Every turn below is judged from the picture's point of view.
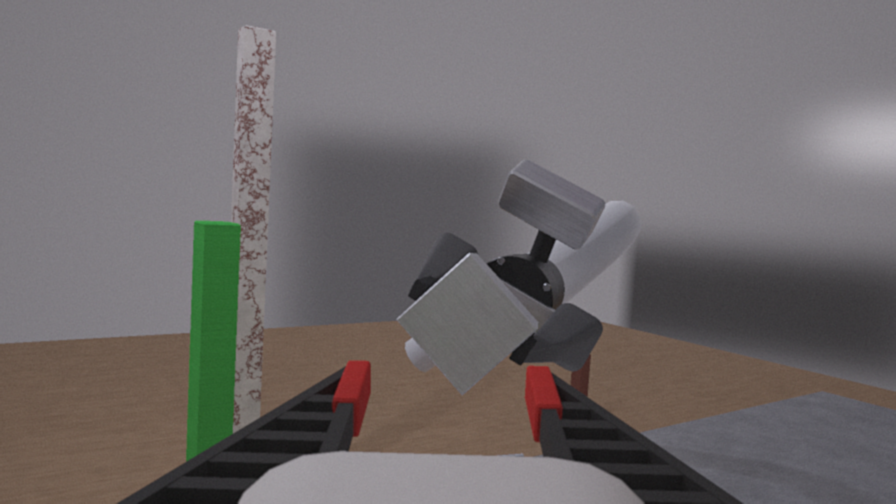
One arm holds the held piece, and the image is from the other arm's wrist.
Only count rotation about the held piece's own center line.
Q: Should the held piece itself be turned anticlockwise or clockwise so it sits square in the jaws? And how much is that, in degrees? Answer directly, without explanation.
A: anticlockwise, 18 deg
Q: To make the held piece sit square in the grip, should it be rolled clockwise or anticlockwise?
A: anticlockwise
